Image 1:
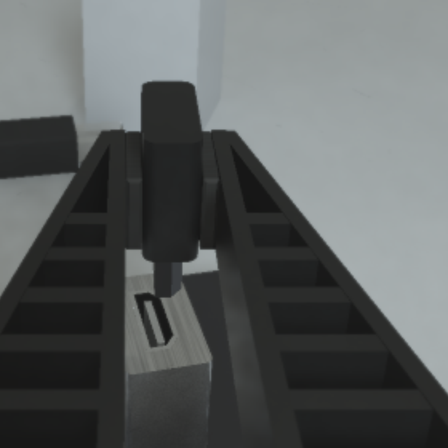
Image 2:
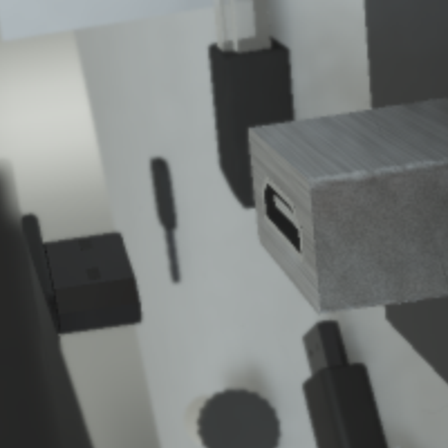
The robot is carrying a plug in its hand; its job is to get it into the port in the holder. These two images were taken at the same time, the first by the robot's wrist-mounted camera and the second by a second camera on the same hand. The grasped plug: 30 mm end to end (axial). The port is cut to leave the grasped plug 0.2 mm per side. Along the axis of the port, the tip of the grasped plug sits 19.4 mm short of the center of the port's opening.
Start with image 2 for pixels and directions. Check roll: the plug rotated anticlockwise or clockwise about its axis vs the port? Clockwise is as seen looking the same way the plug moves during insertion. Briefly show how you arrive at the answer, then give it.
Across its tip, its midline runs from (128, 253) to (131, 287)
Matched to the port, that would run from (127, 251) to (132, 289)
So it's rolled about 12° clockwise
Answer: clockwise

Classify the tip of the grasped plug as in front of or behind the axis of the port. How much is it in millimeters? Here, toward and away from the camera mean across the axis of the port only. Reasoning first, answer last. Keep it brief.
Image 2: tip at (129, 270), port at (281, 214)
Image 1: tip at (166, 269), port at (154, 318)
Let g be the gap along the axis, d the offset away from image 2's camera, and s the offset downward in image 2
s ≈ 3.8 mm
In image 2 it looks 16.9 mm out along the axis: 0.97 g + 0.23 d = 16.9
In image 1 it looks 1.9 mm across the axis (right is positive): -0.57 d - 0.82 s = 1.9
Solving: g = 19.5 mm, d = -8.8 mm
Answer: in front, 8.8 mm

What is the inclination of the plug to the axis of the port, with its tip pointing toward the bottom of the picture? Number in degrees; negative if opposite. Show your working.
Tip at (129, 270)
10 mm back along its center line: (40, 283)
If it were straight, that would be at (40, 283)
The difference has a component of 0.0 px toward the bottom of the picture
At about 9.0 px/mm, that's 0.0 / 9.0 = 0.0 mm
Its back end leans asin(0.0 / 10) = 0° that way
Answer: 0
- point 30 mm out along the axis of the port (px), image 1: (156, 185)
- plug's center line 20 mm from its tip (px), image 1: (168, 168)
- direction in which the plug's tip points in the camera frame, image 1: [0.00, 0.90, 0.44]
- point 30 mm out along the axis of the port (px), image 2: (29, 251)
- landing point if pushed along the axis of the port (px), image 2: (306, 244)
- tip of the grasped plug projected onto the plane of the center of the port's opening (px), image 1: (164, 355)

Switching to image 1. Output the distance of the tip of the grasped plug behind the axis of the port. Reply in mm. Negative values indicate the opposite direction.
-9.3
